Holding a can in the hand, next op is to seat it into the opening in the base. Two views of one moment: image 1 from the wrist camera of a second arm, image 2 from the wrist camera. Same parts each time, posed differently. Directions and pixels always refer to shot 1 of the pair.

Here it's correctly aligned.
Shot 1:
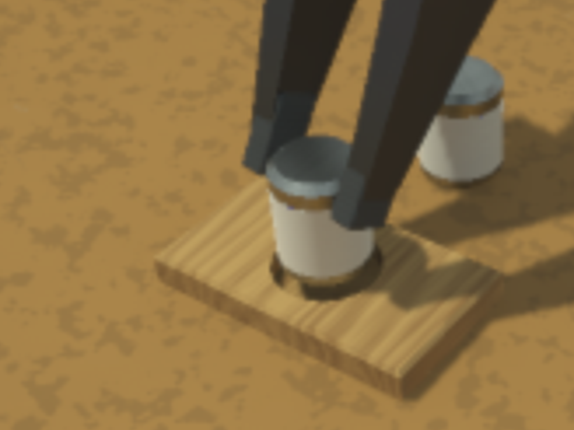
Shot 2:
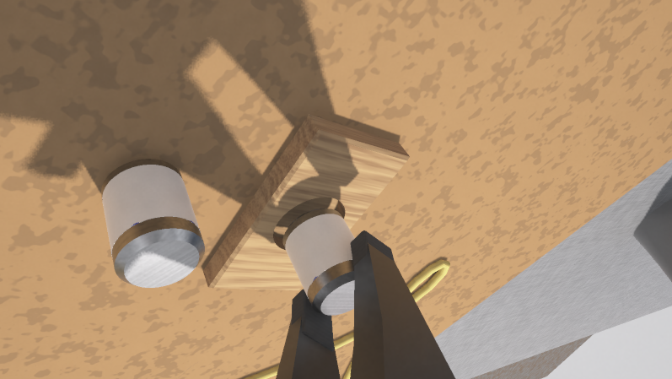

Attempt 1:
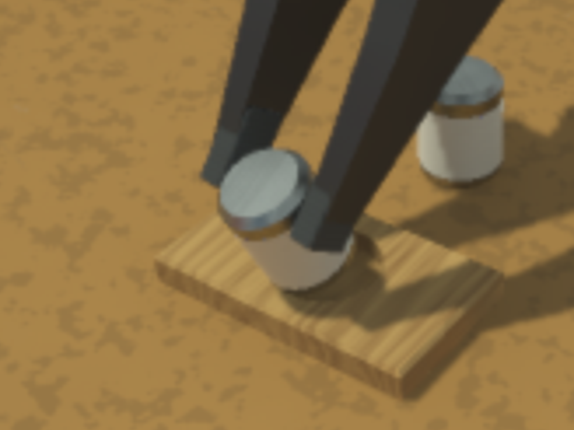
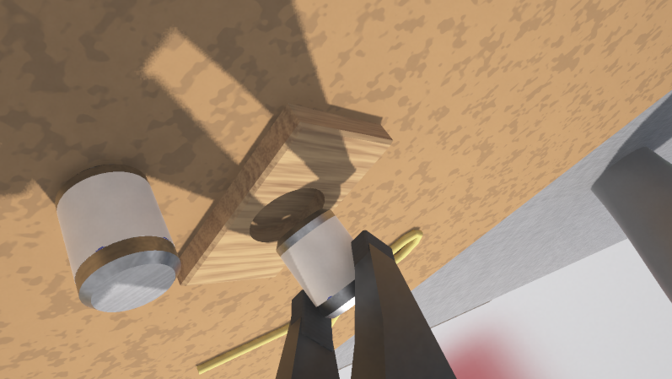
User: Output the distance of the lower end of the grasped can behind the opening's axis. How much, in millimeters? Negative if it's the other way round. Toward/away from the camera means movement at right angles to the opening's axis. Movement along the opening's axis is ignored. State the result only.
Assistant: -2.4
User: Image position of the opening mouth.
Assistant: (327, 263)

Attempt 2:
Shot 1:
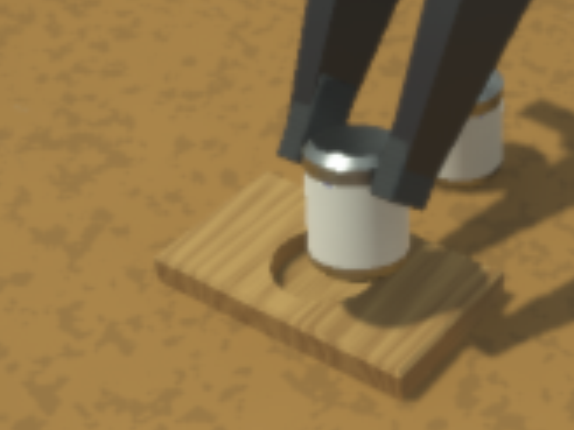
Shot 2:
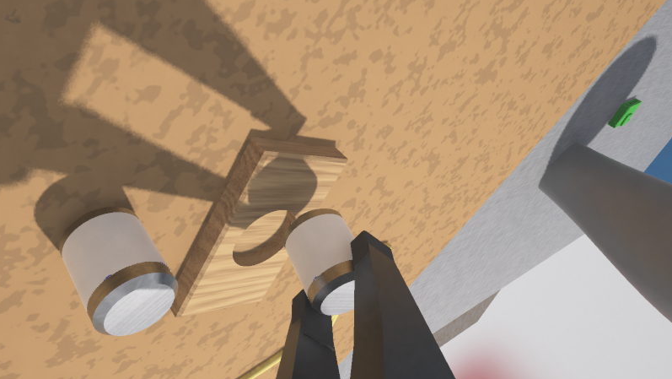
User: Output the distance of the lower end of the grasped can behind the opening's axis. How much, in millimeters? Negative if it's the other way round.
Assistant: -13.6
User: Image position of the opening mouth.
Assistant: (327, 263)

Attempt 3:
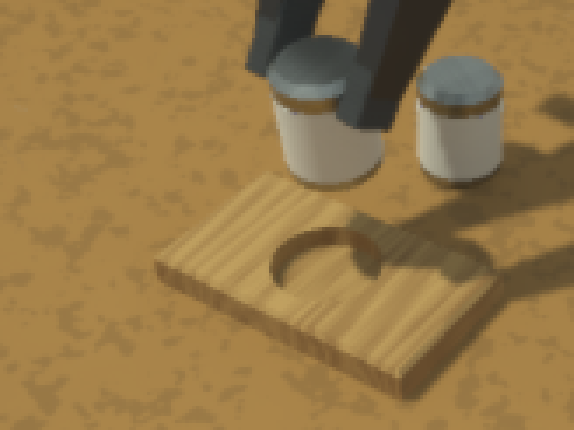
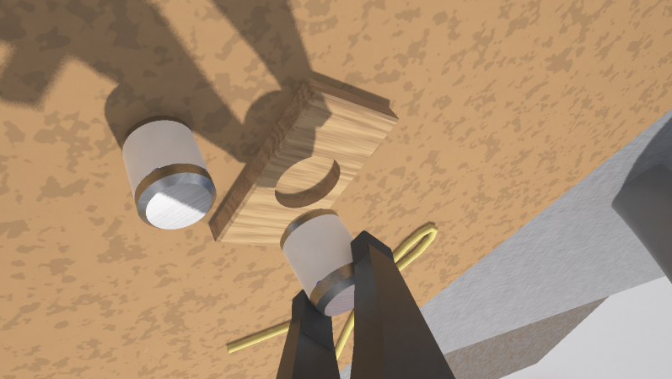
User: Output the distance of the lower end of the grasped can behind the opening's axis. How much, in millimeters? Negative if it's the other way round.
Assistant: 9.4
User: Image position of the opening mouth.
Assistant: (327, 263)
